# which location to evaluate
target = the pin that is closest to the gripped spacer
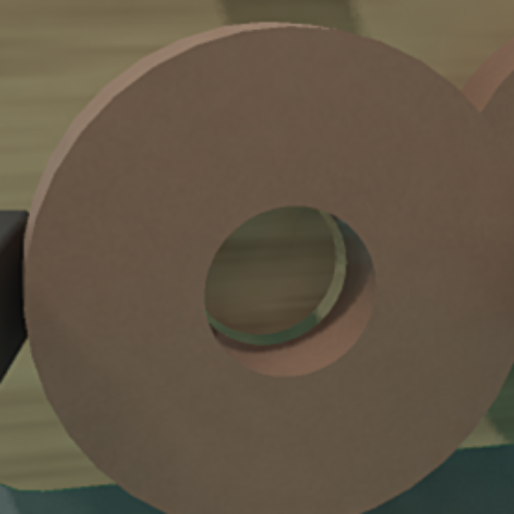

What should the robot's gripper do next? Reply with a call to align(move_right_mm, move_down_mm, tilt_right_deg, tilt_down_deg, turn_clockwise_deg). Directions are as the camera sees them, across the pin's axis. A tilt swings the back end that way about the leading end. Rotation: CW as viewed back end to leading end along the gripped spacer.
align(0.0, 0.0, 0, 0, 0)

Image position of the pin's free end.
[263, 262]

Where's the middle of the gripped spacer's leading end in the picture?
[268, 267]

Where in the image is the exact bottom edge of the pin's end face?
[263, 334]

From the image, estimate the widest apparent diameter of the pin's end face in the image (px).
150

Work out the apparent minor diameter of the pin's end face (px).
142

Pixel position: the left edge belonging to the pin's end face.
[189, 266]

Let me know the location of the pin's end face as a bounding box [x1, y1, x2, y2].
[189, 188, 335, 334]

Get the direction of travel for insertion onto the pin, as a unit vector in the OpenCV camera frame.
[-0.22, -0.24, 0.94]

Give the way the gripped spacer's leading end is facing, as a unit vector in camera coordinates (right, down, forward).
[-0.23, -0.24, 0.94]

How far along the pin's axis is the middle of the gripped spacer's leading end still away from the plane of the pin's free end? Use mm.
2.2 mm

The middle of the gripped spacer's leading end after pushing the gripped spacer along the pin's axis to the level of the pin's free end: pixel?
[264, 262]

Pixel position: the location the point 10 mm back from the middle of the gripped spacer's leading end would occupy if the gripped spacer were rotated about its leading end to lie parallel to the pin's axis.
[289, 290]
